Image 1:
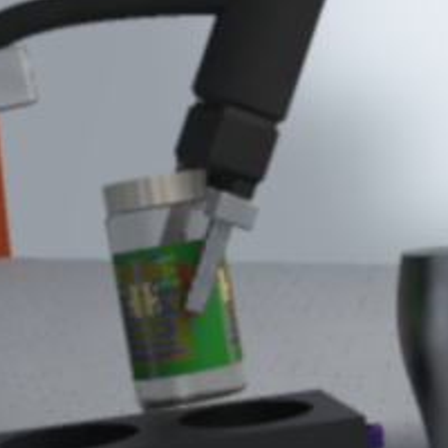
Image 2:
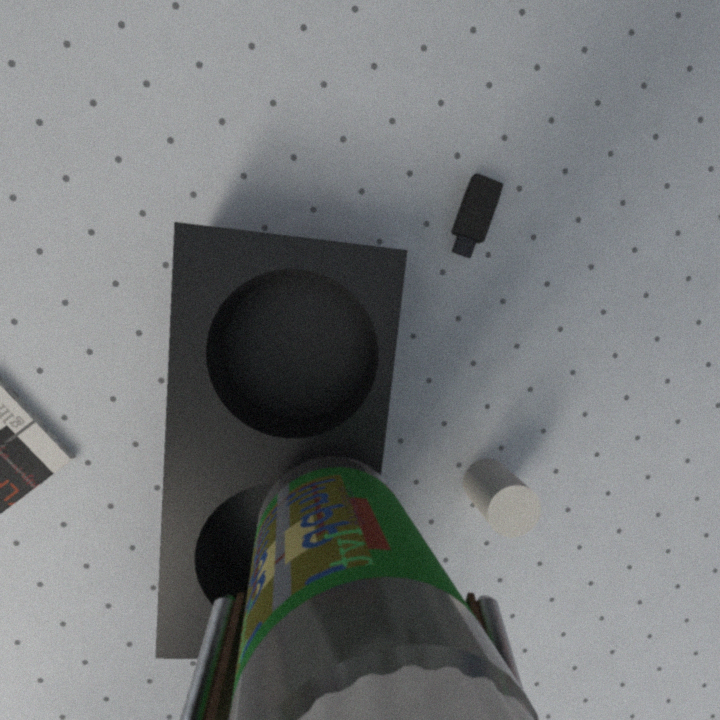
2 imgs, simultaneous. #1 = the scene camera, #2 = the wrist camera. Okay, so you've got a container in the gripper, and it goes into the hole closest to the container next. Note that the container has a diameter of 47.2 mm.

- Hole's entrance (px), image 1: (245,413)
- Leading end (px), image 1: (193,398)
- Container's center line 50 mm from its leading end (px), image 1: (173,282)
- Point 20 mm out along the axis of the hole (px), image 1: (240,366)
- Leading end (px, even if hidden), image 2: (329,522)
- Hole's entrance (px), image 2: (276,558)
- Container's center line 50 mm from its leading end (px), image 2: (354,636)
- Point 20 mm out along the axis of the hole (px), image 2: (269,600)
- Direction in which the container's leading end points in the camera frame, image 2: [-0.18, -0.08, 0.98]
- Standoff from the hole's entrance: 6.2 mm
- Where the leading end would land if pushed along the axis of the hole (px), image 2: (328,513)
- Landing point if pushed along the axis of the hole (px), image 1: (195,412)
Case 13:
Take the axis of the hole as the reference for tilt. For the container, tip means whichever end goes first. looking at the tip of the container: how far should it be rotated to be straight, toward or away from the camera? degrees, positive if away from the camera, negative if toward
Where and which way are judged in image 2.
-4°
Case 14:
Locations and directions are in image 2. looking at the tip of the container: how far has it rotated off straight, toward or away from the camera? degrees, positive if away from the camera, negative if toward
+4°
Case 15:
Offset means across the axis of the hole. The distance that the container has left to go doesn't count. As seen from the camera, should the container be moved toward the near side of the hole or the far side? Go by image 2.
far
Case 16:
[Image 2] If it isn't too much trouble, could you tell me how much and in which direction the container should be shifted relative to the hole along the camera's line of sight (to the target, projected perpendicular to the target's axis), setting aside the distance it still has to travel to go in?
18.2 mm away from the camera
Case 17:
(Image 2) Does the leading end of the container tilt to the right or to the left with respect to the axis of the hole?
Left
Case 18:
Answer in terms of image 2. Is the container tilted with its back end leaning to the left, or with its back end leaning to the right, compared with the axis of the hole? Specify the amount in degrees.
Right, 5°
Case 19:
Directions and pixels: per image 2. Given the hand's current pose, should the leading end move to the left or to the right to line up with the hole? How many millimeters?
Left, 17.0 mm
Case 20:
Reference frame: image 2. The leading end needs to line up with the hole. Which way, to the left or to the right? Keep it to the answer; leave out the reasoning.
Left
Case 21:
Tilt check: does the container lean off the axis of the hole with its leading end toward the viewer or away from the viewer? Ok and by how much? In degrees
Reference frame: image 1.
Toward, 4°
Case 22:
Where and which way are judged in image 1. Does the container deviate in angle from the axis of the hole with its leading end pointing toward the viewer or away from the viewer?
Toward
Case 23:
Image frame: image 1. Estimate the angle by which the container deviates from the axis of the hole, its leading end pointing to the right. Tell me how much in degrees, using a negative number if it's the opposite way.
+4
